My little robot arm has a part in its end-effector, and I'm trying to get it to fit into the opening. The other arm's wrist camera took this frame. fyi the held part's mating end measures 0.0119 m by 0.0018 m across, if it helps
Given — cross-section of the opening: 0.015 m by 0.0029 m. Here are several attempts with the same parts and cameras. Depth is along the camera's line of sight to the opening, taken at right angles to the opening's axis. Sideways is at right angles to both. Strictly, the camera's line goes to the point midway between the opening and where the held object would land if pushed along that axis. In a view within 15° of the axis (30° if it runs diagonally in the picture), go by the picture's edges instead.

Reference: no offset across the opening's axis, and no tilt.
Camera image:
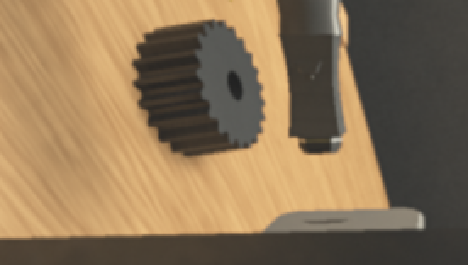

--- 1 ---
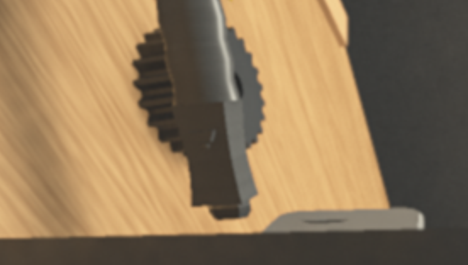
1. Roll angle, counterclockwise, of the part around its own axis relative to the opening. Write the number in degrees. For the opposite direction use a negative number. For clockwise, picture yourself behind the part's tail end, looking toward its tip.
-4
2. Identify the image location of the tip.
[229, 219]

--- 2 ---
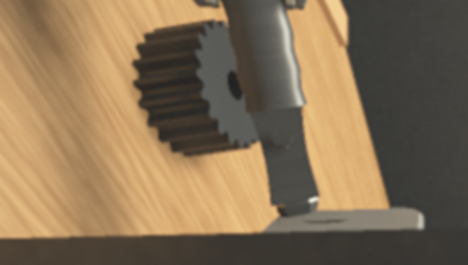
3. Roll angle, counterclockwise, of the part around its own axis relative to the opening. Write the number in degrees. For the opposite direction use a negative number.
16
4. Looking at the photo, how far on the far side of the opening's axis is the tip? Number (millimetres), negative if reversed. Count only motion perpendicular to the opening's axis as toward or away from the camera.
6
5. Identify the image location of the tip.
[299, 215]
